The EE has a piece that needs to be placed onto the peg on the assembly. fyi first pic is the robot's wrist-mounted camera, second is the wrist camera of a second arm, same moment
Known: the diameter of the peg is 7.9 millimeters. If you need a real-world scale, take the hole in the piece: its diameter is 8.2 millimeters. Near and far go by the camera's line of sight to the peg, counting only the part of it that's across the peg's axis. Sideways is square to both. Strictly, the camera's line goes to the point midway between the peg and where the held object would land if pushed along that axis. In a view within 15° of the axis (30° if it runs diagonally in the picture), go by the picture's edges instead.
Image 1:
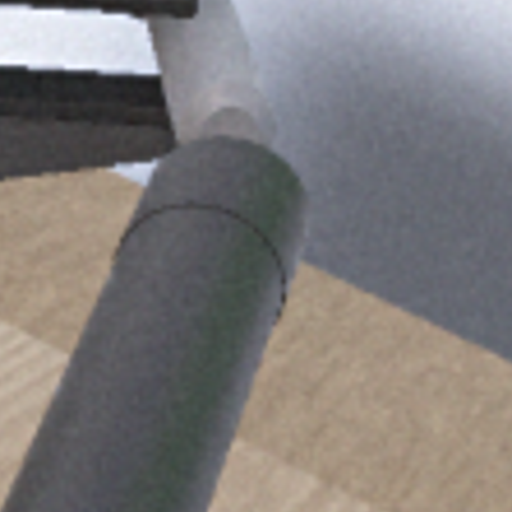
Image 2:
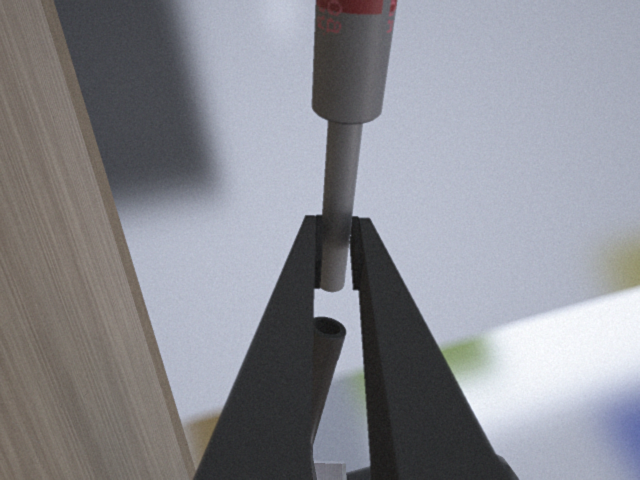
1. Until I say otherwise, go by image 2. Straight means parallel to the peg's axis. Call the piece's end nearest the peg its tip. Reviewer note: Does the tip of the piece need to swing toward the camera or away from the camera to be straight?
The tip needs to swing 17.7° toward the camera.
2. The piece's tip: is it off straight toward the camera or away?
Away, by 17.7°.
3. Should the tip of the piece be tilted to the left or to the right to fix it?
The tip should be tilted to the left.
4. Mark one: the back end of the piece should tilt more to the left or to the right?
right
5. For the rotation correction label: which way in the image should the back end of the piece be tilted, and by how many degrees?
Right, 8.7°
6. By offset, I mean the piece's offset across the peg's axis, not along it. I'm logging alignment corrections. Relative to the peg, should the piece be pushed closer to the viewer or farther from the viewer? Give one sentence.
It should be pushed farther from the viewer.
